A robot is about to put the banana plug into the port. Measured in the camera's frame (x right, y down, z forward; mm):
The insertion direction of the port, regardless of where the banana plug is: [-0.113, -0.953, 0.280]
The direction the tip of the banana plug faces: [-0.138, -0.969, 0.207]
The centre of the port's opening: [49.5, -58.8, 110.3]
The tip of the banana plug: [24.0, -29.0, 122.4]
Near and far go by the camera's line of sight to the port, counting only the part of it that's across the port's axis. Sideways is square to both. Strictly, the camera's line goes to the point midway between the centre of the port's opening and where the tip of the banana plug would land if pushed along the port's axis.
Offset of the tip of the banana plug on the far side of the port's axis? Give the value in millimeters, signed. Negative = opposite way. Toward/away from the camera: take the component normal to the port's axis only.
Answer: +7
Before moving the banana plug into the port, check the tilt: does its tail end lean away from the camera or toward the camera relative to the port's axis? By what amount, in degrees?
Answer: away, 4 degrees
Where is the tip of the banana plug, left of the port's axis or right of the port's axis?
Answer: left
